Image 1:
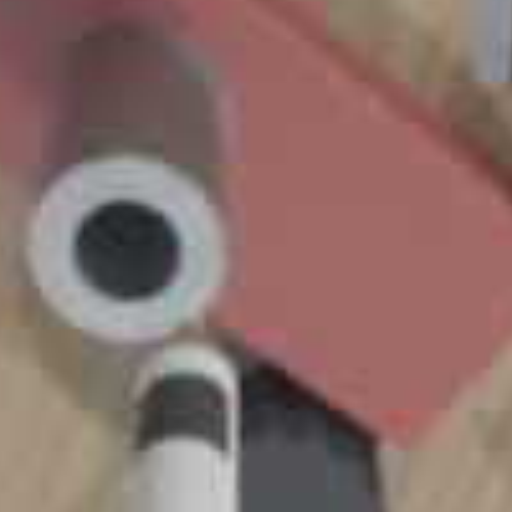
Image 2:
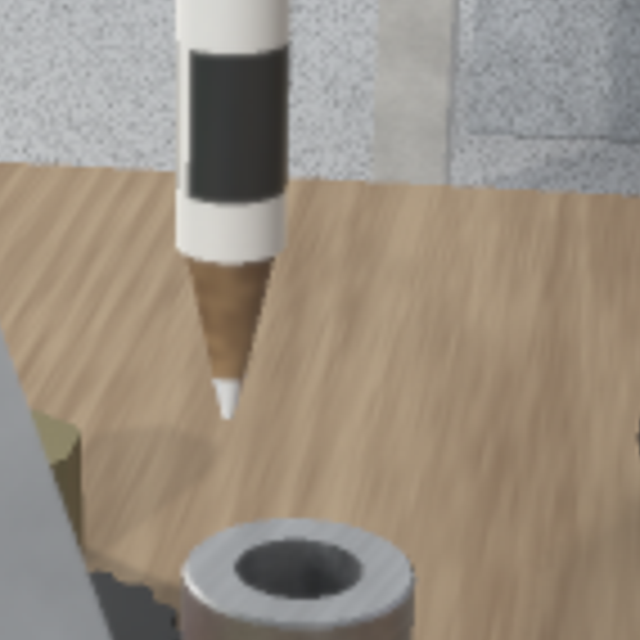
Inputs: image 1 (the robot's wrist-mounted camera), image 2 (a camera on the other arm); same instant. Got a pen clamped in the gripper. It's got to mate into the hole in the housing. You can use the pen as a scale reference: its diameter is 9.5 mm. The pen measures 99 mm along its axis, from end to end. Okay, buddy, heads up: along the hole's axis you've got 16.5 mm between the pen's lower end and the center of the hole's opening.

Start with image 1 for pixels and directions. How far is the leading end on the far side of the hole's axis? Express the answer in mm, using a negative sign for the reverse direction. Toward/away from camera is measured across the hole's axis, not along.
-2

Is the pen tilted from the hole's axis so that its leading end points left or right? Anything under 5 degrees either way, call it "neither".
neither

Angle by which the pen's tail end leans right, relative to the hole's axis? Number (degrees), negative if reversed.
0
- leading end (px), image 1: [190, 312]
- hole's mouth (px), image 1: [127, 251]
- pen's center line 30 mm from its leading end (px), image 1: [183, 458]
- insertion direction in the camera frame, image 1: [-0.05, -0.61, 0.79]
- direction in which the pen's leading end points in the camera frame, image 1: [-0.05, -0.61, 0.79]
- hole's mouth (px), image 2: [298, 568]
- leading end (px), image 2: [228, 417]
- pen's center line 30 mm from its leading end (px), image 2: [232, 94]
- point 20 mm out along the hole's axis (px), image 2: [304, 371]
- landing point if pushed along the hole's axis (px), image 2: [226, 579]
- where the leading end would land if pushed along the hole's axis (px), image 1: [193, 244]

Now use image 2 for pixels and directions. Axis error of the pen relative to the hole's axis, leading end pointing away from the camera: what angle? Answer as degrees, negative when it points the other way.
0

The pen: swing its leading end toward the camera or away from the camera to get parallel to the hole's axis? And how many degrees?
0 degrees
